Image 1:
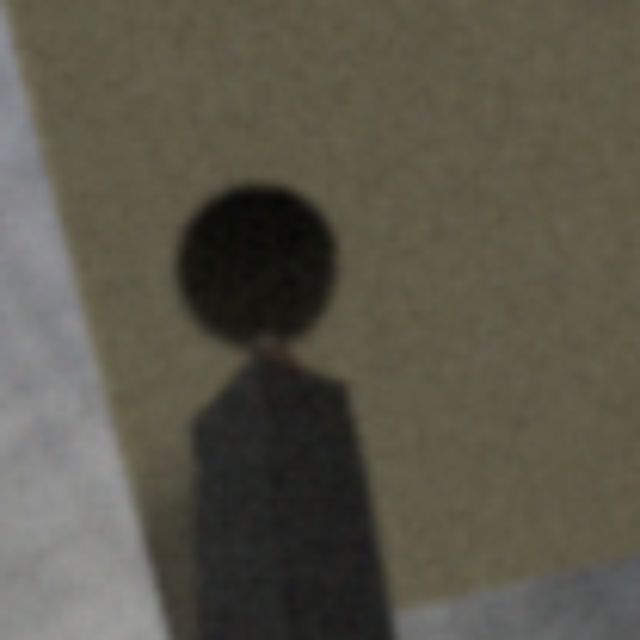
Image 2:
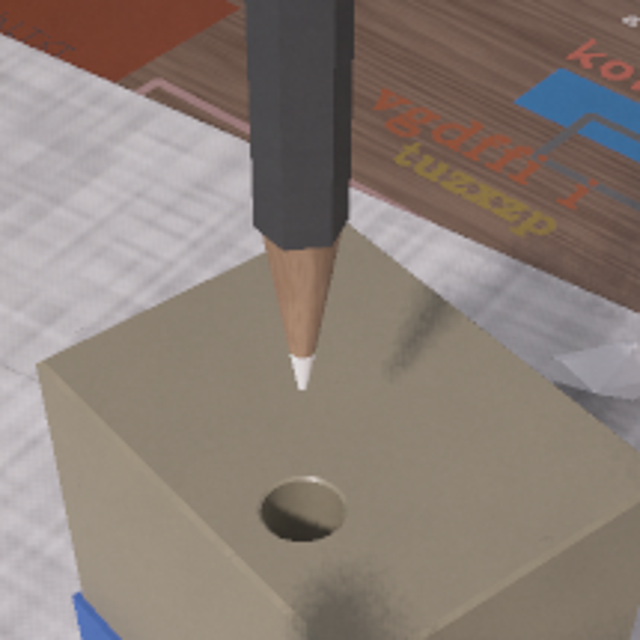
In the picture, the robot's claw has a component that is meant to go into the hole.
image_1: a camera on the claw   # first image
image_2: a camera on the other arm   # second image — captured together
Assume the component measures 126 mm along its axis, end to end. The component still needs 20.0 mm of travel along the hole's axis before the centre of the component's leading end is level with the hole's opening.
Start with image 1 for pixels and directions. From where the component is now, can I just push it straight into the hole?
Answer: Yes. It's lined up and straight, so slide it straight in.
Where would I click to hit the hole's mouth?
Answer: [259, 266]
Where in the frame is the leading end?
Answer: [268, 345]
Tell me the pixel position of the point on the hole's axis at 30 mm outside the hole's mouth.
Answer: [270, 385]
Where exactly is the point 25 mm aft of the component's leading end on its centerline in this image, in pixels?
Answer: [281, 460]
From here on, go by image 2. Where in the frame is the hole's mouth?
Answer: [302, 508]
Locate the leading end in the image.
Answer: [302, 387]
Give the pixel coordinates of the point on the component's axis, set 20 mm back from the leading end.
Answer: [301, 238]
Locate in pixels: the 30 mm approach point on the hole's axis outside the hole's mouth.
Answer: [300, 315]
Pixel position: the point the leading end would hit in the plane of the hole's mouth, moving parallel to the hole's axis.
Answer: [304, 509]
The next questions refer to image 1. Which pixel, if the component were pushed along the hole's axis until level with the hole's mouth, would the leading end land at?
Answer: [261, 268]
